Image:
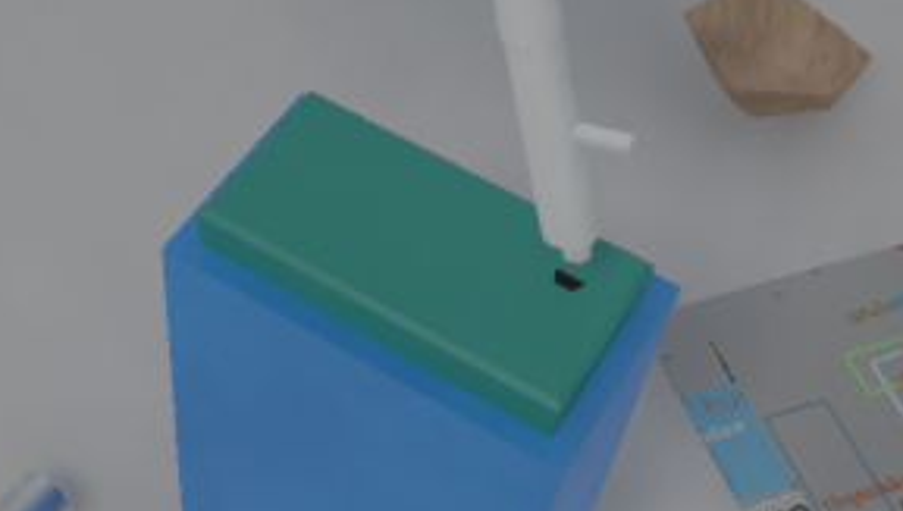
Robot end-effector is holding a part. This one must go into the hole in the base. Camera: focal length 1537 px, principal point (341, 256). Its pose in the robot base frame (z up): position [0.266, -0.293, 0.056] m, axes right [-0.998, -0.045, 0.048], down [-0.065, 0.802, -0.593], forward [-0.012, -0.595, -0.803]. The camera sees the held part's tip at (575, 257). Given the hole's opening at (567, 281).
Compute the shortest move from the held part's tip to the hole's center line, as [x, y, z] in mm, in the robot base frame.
[-0.2, -1.3, 0.0]
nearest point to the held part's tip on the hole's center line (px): (576, 250)
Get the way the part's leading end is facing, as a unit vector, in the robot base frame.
[-0.29, 0.12, -0.95]
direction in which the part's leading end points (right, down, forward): [0.24, 0.68, 0.69]
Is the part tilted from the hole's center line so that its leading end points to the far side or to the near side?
near side
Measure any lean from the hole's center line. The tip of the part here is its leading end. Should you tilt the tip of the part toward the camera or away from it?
away
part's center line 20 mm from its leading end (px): (556, 155)
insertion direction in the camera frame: [-0.05, 0.59, 0.80]
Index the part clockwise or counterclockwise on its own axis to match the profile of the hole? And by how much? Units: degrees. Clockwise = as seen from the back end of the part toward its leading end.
Unclear from this view: somewhere between 21° clockwise and 11° counterclockwise. A closer look or another angle would help.
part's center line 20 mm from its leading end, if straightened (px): (601, 167)
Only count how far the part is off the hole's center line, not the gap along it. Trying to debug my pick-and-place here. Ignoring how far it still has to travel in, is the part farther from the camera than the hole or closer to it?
Closer
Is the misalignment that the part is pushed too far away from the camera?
No
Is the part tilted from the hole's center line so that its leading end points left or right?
right
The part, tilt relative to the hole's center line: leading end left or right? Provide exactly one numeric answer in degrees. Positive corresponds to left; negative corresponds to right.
-18
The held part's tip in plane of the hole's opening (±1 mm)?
no
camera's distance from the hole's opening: 23.0 cm
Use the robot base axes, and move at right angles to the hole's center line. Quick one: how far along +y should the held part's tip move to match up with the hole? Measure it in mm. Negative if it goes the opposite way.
-1.3
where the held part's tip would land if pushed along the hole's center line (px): (566, 288)
